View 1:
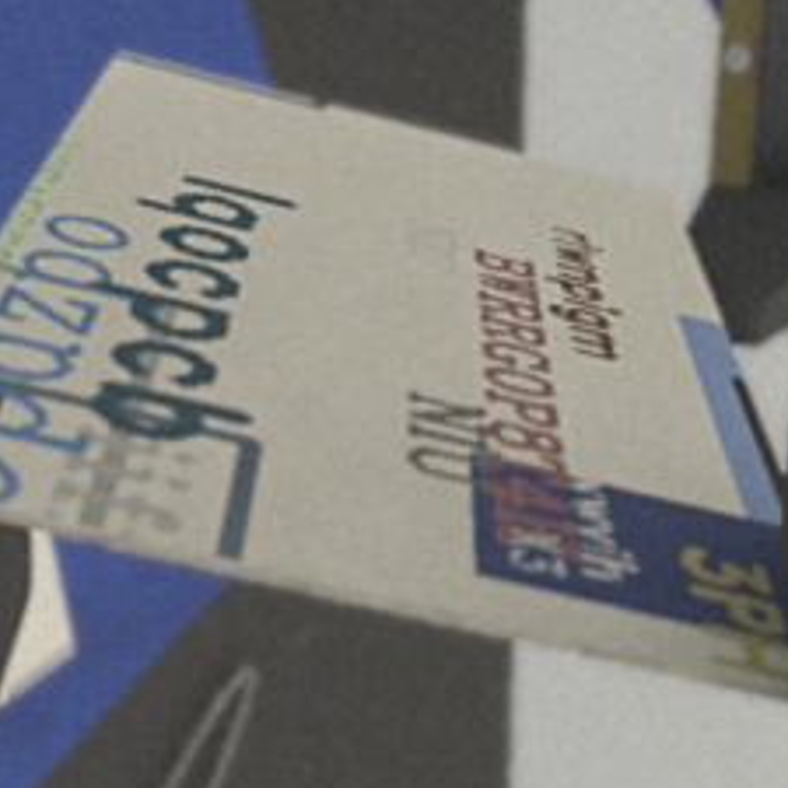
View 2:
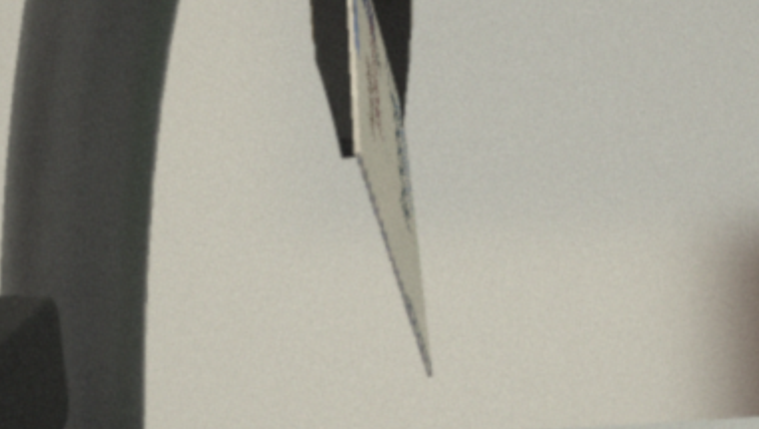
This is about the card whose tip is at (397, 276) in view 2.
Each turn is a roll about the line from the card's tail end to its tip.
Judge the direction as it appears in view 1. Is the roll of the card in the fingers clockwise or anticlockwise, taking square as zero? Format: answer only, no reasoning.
clockwise
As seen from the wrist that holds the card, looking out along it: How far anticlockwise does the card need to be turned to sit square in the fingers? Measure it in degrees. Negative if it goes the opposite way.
13.7
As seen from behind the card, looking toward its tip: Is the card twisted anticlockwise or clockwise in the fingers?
clockwise
